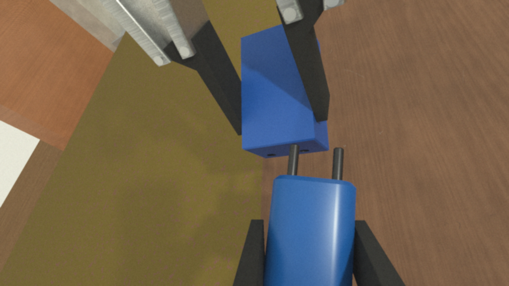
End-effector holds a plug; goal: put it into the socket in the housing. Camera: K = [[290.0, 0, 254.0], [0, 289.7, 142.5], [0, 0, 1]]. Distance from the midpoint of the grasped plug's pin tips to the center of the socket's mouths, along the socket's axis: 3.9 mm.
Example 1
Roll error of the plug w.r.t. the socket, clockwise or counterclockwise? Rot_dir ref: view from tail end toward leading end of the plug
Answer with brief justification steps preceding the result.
Across its leading end, its midline runs from (290,144) to (343,148)
Matched to the socket, that would run from (291,146) to (343,146)
So it's rolled about 18° clockwise
Answer: Clockwise
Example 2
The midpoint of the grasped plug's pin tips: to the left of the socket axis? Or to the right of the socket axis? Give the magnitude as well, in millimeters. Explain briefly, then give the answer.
Leading end at (316,146), socket at (287,152)
Gap along the axis ≈ 3.9 mm
Pushed straight in, it lands at (315,138)
Its miss has a component of 29.1 px right
Scale that way ≈ 2.05 px/mm
Offset = 29.1 / 2.05 = 14.2 mm
Answer: Right, 14.2 mm
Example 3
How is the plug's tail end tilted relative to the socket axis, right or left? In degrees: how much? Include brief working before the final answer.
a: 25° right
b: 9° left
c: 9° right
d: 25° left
Leading end at (316,146)
50 mm back along its center line: (307,267)
If it were straight, that would be at (326,268)
The difference has a component of 19.0 px left
At about 2.56 px/mm, that's 19.0 / 2.56 = 7.4 mm
Its tail end leans asin(7.4 / 50) = 9° that way, so its leading end points right
Answer: b
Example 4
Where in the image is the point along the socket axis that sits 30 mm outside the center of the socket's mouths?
(290,209)
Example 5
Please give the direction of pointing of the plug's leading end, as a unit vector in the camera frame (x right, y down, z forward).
[0.13, -0.96, 0.24]
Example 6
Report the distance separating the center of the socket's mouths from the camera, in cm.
15.8 cm
